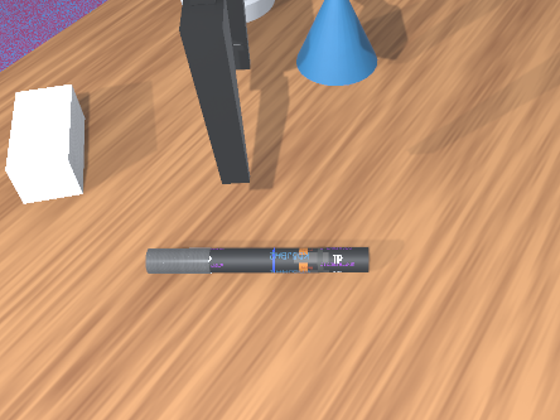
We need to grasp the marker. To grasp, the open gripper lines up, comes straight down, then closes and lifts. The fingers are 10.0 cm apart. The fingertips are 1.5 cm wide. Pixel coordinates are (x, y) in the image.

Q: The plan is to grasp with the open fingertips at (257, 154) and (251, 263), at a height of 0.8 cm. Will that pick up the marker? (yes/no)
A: no
